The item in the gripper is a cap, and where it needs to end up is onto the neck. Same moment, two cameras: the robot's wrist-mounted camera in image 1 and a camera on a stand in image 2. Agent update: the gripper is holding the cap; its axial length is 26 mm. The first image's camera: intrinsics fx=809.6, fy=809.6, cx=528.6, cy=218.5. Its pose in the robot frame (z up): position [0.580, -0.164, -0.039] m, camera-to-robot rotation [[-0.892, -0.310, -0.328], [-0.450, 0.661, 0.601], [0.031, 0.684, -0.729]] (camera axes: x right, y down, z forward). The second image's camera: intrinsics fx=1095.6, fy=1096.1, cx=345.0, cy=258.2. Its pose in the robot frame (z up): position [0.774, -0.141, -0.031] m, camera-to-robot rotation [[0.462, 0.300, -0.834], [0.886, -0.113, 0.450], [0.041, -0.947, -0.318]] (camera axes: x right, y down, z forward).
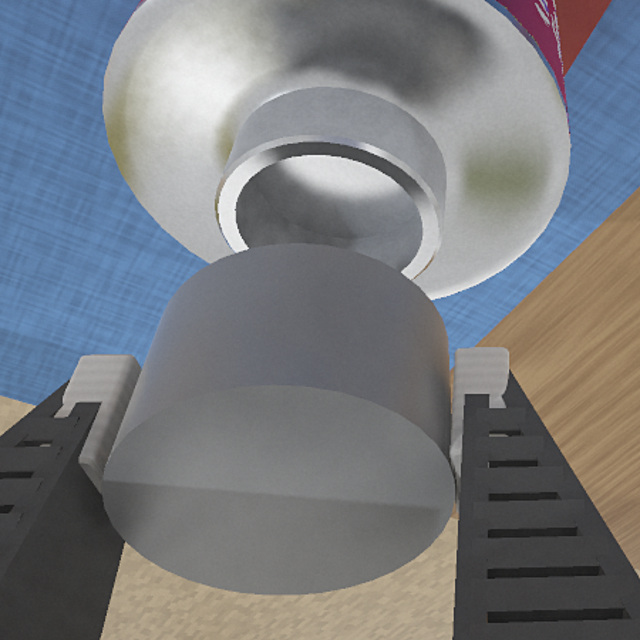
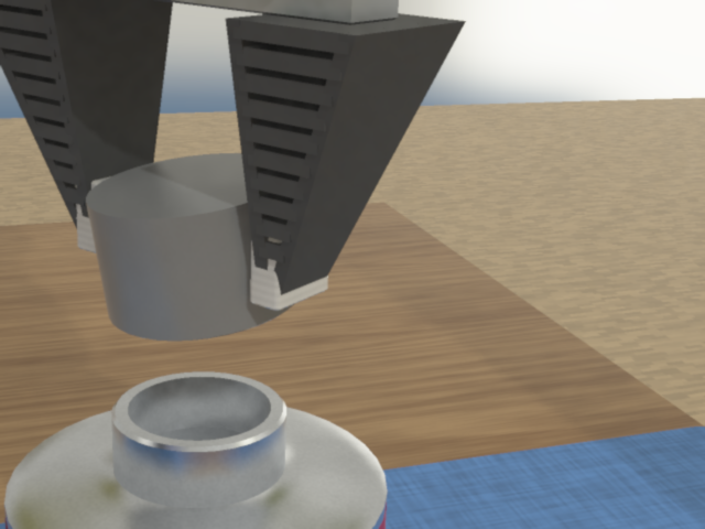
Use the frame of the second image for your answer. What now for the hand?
Tilt the cap's rear end 8 degrees right and 2 degrees farther from the camera, pivoting on its leading end. Move the cap 2 mm left and 2 mm closer to the camera. Then slide it straight on.

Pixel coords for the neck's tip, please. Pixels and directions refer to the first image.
(330, 227)

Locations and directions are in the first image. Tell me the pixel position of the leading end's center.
(308, 353)

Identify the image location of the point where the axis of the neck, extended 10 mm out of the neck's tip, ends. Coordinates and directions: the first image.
(321, 269)

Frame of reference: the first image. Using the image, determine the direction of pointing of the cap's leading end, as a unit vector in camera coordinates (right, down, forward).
[-0.11, -0.58, 0.81]

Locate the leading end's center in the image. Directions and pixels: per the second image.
(207, 297)

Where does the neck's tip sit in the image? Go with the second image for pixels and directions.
(199, 406)

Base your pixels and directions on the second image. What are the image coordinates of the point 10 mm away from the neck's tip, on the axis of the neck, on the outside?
(199, 365)

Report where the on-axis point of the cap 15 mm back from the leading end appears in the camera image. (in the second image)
(196, 233)

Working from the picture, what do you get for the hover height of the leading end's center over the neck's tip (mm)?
25

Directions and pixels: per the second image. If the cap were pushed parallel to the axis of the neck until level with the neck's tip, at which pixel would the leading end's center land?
(207, 403)

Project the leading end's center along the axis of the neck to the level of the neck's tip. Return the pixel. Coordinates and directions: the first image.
(332, 236)

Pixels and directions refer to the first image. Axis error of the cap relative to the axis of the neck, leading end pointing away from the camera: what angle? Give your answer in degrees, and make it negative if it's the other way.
8

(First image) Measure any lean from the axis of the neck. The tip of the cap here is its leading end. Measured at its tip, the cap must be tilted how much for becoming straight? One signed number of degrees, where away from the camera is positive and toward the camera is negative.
-8°
